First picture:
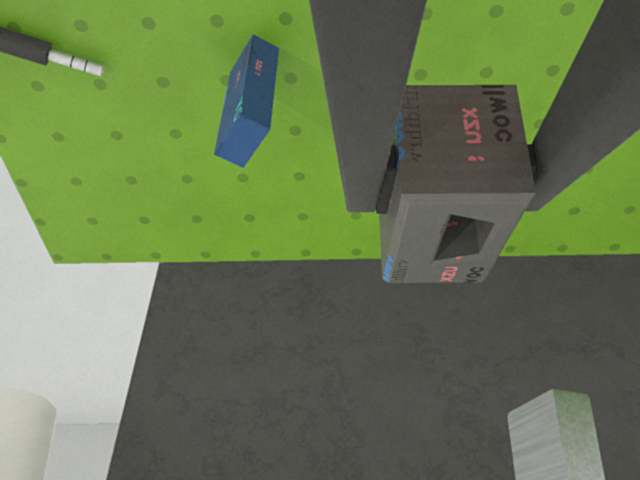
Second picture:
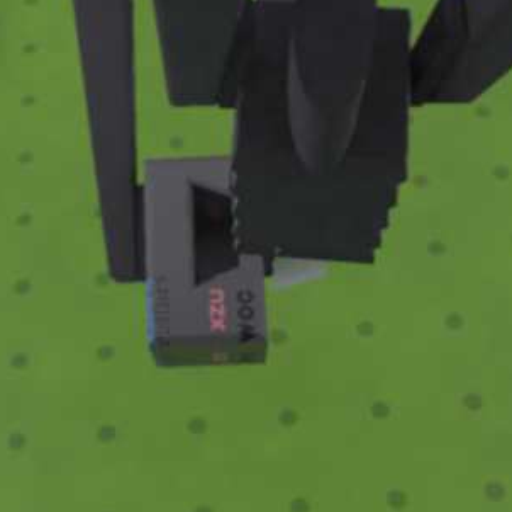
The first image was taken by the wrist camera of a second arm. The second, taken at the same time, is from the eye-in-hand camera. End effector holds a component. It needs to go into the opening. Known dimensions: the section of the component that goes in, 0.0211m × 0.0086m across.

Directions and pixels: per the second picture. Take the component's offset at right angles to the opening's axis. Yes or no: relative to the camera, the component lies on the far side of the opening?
No
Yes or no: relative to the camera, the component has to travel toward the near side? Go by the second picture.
No
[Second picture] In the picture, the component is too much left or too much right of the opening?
Too much right
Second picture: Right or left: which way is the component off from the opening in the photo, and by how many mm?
Right, 15.9 mm
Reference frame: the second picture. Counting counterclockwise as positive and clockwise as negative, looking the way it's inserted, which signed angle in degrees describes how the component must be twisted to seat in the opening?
7°
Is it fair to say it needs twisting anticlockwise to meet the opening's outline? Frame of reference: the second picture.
Yes
